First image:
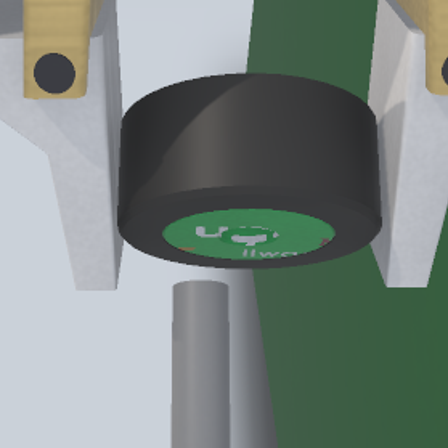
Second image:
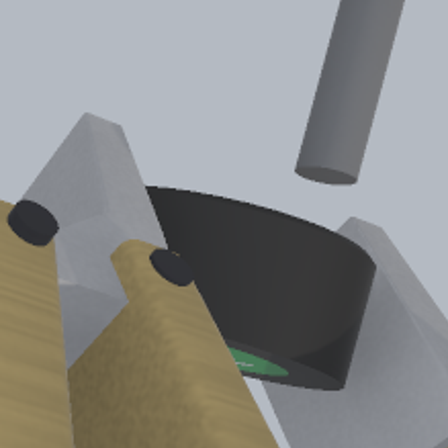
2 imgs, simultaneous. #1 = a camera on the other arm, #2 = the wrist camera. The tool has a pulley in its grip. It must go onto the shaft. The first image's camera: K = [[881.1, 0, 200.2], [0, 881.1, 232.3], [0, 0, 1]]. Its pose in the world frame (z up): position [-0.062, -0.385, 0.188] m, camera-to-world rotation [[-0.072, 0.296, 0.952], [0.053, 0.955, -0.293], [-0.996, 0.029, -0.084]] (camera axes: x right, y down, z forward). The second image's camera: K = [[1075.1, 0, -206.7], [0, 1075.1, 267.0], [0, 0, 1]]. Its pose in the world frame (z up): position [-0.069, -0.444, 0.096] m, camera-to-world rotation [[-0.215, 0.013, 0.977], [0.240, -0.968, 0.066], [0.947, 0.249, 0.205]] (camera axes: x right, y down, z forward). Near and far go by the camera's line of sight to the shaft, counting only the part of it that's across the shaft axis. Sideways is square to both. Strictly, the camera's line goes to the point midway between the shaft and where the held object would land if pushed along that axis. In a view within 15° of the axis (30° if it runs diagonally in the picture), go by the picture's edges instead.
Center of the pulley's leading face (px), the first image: (248, 236)
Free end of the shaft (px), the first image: (200, 286)
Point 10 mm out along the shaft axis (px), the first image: (200, 208)
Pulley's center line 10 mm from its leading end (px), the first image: (247, 166)
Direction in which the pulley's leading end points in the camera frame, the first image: [-0.01, 0.95, -0.30]
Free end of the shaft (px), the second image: (325, 176)
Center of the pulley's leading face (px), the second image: (221, 230)
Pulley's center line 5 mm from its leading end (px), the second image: (210, 269)
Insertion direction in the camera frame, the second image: [0.29, -0.95, 0.08]
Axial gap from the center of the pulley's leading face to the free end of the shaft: 8.7 mm
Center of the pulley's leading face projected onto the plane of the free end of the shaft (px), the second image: (239, 164)
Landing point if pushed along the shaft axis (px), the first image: (249, 300)
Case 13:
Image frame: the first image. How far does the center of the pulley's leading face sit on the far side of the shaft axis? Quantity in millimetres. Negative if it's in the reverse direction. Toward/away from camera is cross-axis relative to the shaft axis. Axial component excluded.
7.7
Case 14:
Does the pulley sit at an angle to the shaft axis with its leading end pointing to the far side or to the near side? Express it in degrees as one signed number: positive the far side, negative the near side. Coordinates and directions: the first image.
0.0
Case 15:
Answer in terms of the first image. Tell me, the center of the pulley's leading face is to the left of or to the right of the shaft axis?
Right
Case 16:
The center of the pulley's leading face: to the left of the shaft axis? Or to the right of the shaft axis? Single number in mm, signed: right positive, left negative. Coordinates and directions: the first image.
6.1
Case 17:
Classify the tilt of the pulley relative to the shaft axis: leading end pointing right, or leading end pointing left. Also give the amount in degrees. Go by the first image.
0.7° left
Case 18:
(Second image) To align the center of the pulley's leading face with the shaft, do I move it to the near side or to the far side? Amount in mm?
2.0 mm to the near side
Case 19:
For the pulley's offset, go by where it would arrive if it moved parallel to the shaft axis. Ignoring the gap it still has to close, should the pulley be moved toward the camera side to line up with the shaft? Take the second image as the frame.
Yes
